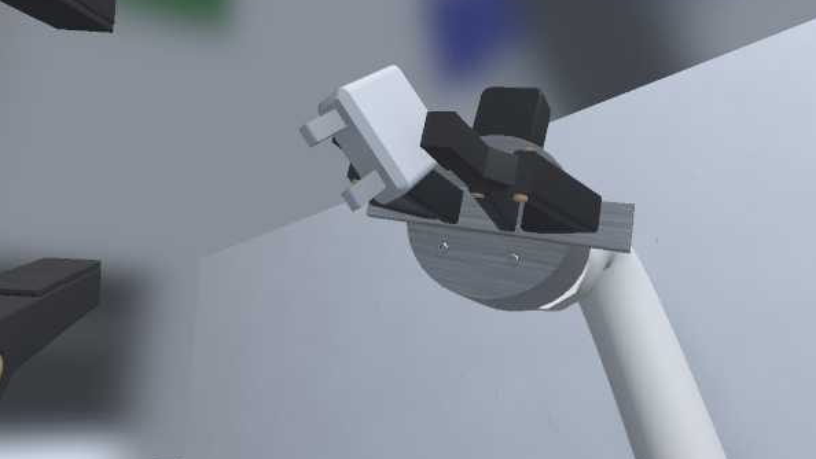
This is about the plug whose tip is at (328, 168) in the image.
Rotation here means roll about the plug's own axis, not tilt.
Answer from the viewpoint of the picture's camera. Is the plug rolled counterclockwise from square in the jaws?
yes

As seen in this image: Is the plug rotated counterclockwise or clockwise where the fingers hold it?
counterclockwise

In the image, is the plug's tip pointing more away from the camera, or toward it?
toward
